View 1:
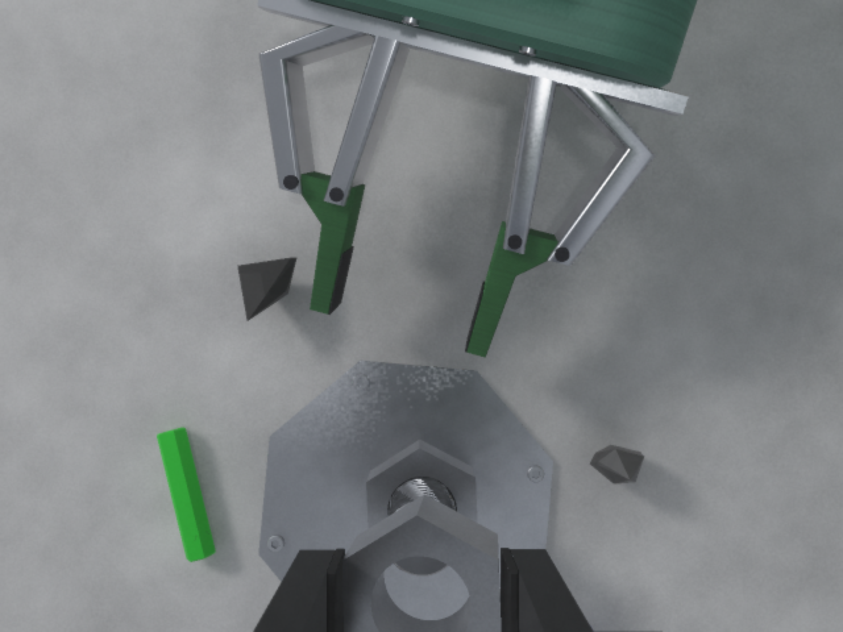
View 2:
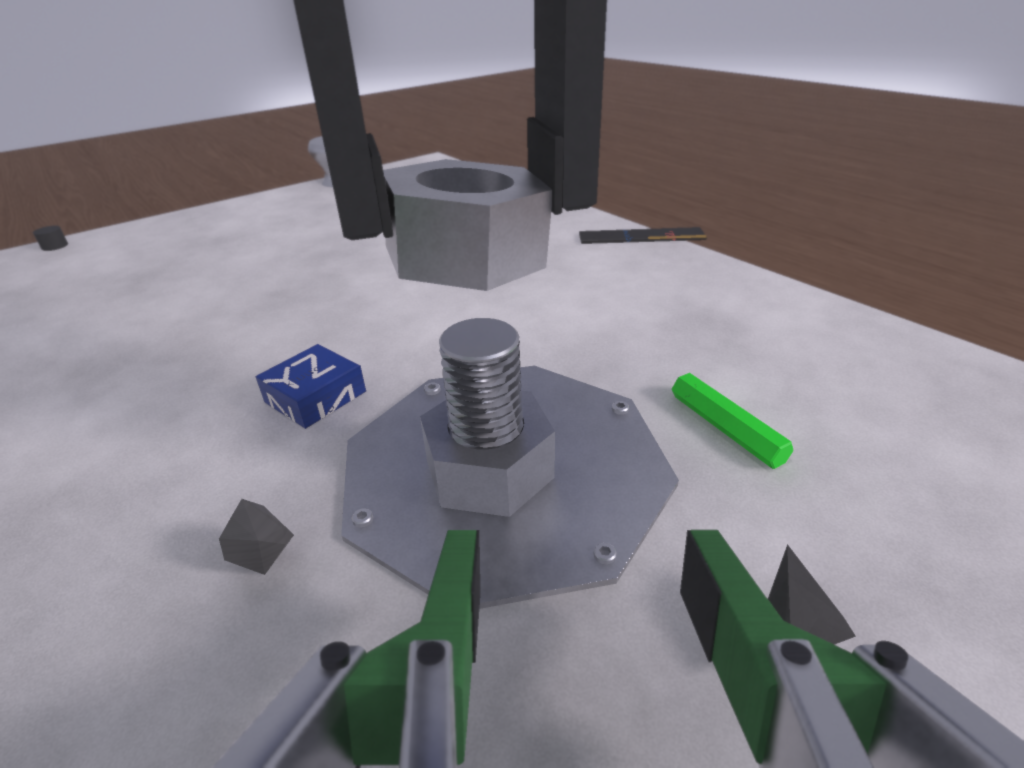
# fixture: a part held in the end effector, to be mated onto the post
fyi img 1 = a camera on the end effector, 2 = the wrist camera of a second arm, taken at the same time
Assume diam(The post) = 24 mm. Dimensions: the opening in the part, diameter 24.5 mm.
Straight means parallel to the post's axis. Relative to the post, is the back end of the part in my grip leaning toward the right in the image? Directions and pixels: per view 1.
No

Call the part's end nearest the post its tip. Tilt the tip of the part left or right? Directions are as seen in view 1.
Left

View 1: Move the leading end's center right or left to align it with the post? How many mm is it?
Left, 2 mm

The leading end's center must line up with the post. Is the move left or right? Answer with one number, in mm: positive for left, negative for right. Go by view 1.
+2

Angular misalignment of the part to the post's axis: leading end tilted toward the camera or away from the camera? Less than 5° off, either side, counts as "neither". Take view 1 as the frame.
neither

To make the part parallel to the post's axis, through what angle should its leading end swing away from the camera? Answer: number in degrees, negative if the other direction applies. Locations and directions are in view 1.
+1

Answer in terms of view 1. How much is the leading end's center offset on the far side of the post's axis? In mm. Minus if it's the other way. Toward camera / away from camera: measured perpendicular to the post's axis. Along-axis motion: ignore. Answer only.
+3

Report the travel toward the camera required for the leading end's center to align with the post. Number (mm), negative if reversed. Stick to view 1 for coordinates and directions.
+3

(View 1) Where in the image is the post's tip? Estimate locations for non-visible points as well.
(422, 538)

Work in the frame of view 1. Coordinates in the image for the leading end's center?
(428, 575)

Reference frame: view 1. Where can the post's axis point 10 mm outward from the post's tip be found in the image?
(422, 549)

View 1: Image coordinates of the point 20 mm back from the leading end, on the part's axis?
(420, 605)

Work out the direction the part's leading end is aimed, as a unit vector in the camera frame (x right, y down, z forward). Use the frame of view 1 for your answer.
[0.10, 0.00, 0.99]

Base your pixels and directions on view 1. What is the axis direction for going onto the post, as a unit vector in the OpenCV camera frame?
[0.00, 0.02, 1.00]

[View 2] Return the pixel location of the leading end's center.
(464, 257)

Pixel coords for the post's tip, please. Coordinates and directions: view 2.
(478, 336)

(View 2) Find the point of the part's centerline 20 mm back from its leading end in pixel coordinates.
(465, 181)

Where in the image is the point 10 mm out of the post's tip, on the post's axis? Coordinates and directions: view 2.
(476, 305)

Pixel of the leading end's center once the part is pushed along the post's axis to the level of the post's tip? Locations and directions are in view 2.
(470, 332)

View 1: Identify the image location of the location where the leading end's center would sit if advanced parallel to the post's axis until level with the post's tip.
(427, 549)
